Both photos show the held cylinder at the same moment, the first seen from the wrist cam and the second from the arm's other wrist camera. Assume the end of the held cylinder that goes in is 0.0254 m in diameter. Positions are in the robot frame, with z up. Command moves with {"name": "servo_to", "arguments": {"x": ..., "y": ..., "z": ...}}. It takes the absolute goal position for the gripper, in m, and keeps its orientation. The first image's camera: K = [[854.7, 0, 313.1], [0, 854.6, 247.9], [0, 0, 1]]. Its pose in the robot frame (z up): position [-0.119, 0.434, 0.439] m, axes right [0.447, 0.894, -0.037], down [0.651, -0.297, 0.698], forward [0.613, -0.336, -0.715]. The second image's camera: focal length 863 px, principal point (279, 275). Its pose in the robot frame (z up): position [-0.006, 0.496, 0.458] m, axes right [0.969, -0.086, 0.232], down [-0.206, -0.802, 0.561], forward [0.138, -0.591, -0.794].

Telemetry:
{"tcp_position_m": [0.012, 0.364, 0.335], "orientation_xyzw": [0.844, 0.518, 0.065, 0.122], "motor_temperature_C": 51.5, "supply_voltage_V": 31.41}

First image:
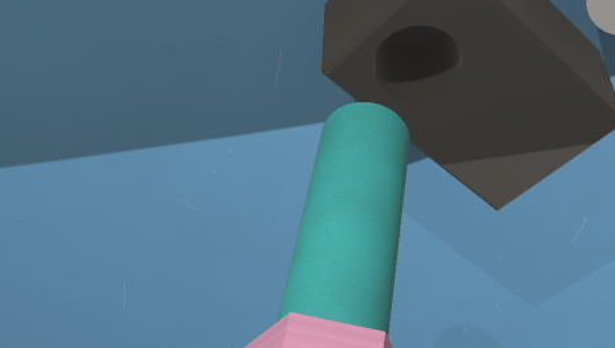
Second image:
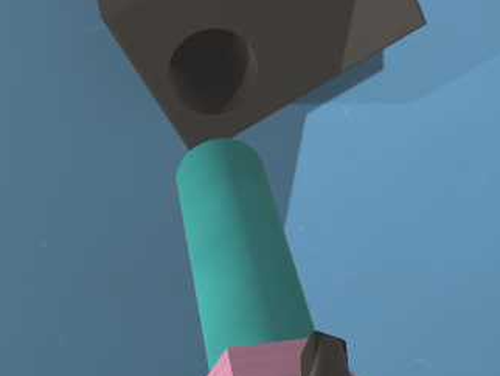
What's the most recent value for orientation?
[0.844, 0.518, 0.065, 0.122]

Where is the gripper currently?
[0.012, 0.364, 0.335]

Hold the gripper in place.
{"name": "servo_to", "arguments": {"x": 0.012, "y": 0.364, "z": 0.335}}
